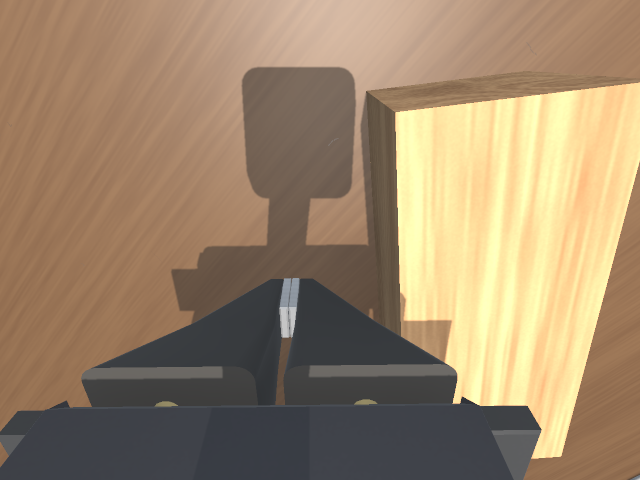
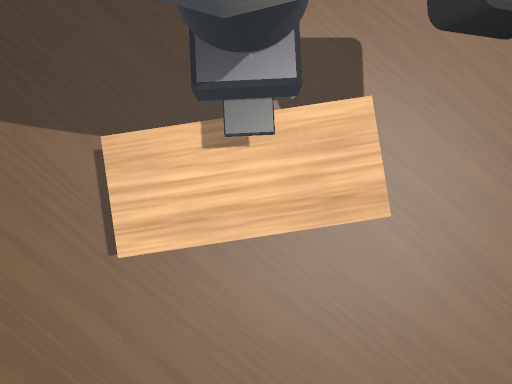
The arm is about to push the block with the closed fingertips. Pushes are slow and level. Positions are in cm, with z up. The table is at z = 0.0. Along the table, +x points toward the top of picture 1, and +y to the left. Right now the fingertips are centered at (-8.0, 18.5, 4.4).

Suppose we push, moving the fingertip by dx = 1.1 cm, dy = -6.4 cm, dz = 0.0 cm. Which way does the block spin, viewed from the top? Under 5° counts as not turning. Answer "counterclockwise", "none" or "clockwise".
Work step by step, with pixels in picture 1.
The push goes from (292, 291) to (495, 263).
In picture 1, it goes mostly right.
The center of mass is at (463, 274). Projected to the push's height, it's at (479, 297).
The push's line passes above the center of mass.
Pushing right, above the center of mass, turns it clockwise.
Answer: clockwise
